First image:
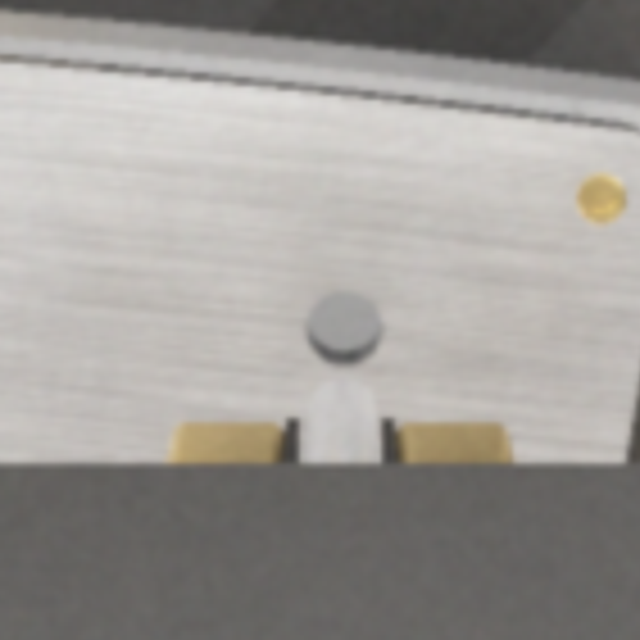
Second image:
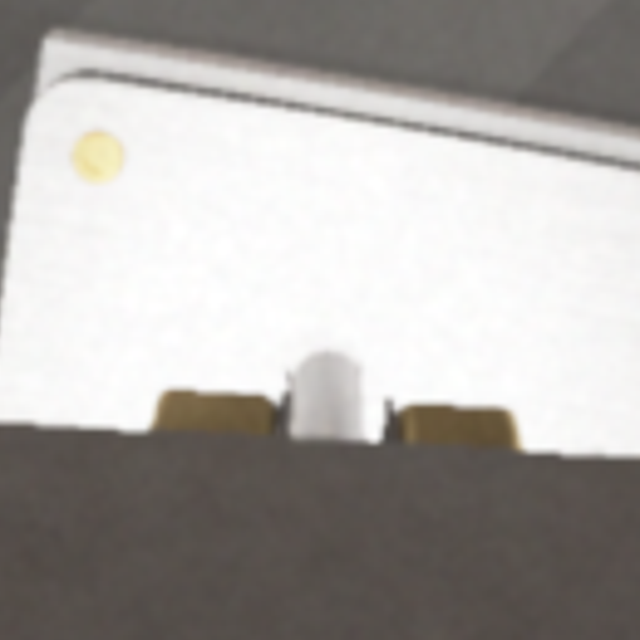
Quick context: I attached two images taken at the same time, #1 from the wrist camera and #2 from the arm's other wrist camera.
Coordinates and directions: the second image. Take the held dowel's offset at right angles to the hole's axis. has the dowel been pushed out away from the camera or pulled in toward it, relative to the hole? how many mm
pulled in toward the camera, 2.9 mm

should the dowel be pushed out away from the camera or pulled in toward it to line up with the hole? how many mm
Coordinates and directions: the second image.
pushed out away from the camera, 2.9 mm

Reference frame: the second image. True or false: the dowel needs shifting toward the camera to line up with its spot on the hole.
False
